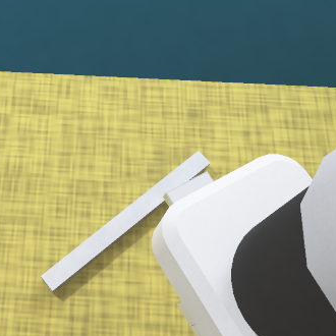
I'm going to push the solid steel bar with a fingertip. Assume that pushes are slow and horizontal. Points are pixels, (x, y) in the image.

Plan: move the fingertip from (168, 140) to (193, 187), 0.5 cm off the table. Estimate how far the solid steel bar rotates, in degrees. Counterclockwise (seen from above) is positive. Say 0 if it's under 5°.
-17
